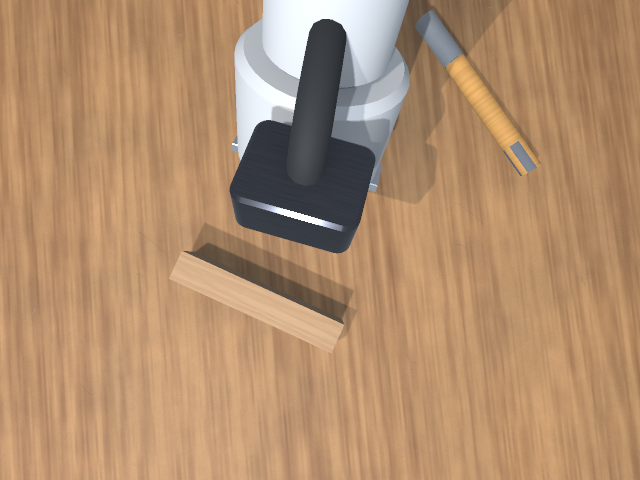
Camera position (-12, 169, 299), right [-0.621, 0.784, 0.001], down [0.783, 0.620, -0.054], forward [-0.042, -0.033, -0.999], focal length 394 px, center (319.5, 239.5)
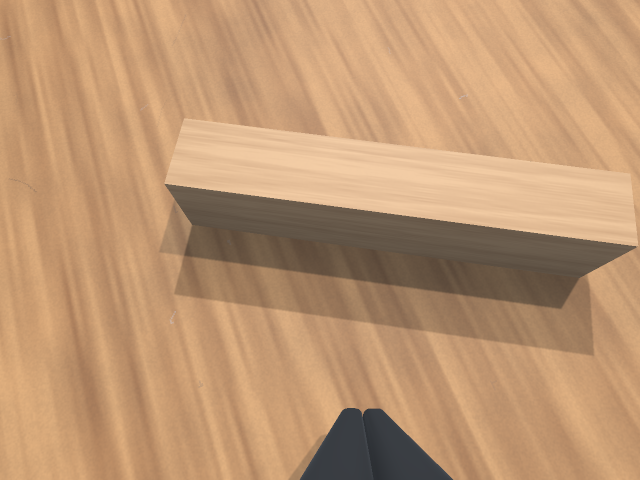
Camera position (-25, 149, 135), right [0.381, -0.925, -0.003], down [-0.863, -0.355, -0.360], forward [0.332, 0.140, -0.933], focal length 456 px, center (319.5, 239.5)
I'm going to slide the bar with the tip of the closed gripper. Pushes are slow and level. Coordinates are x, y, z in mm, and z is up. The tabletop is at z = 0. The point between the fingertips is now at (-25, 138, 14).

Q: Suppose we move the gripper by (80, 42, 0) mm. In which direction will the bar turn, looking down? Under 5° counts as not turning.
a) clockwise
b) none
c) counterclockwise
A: a

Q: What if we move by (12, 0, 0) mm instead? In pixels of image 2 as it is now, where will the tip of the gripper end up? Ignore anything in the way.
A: (379, 381)

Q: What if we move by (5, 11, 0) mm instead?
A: (327, 391)
